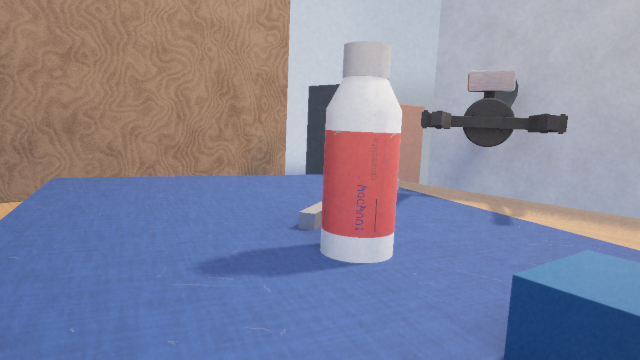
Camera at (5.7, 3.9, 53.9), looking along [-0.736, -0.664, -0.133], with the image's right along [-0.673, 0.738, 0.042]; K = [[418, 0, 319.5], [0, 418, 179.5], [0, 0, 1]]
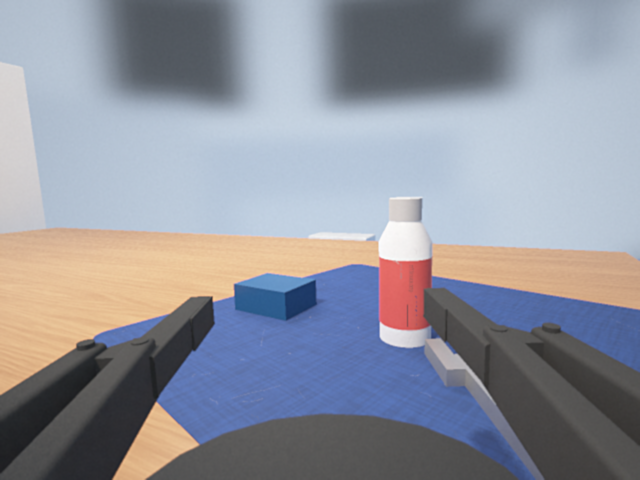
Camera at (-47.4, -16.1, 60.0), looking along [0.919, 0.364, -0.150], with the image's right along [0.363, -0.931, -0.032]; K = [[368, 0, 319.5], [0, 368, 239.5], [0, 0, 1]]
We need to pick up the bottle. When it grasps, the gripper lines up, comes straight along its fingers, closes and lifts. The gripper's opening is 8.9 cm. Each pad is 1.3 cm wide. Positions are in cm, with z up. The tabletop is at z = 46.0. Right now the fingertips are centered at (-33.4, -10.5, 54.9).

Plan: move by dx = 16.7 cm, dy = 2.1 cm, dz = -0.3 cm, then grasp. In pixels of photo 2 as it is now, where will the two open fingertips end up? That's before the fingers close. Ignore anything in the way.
(316, 247) and (418, 243)

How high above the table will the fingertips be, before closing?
8.6 cm

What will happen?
A finger hits the bottle on the way in.
